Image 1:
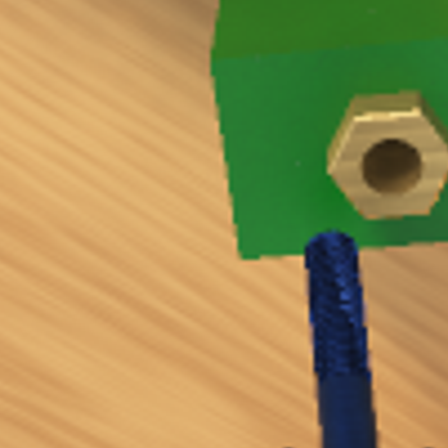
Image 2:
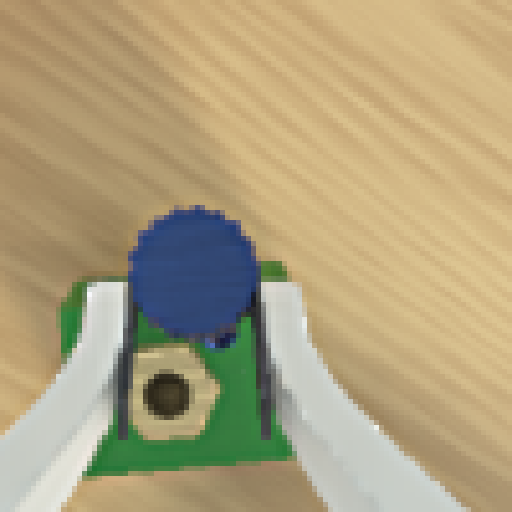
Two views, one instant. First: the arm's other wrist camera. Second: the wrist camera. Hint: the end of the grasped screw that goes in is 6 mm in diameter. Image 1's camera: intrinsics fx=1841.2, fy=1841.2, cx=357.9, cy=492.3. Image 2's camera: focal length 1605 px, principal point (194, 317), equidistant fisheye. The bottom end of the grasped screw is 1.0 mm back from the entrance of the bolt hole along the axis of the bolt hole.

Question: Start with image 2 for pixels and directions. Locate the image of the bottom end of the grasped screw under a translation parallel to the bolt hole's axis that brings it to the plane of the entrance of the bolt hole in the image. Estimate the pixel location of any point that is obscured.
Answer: (217, 327)
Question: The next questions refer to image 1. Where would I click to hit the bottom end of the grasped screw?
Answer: (330, 248)
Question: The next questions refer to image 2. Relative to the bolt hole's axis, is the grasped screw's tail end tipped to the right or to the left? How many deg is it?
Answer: Left, 5°
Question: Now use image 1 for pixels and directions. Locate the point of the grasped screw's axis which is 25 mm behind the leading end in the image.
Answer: (347, 424)
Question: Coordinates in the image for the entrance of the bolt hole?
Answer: (392, 167)
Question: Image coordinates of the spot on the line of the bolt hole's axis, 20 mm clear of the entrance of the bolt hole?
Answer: (395, 254)
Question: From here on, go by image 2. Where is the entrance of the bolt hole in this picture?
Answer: (167, 395)
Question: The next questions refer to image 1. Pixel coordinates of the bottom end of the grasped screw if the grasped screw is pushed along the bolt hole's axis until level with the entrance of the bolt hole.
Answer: (330, 244)
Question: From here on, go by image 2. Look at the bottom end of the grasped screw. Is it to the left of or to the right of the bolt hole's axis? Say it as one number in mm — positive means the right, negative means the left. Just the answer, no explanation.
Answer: 6.6
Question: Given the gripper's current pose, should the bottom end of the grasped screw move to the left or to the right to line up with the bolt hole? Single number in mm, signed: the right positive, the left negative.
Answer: -6.6
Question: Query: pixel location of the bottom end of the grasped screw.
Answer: (217, 328)
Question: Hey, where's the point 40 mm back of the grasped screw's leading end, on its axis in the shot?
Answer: (193, 271)
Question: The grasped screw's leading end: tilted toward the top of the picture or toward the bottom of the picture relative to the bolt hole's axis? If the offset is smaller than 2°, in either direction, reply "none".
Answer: Down
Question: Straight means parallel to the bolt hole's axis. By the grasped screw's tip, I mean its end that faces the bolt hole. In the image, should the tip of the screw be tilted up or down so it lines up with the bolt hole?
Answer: up
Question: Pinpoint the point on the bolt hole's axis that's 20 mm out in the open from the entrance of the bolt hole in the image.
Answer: (164, 427)
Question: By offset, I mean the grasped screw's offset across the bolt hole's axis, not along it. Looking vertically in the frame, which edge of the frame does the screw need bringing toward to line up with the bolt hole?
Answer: The bottom edge
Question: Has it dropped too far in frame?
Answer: No
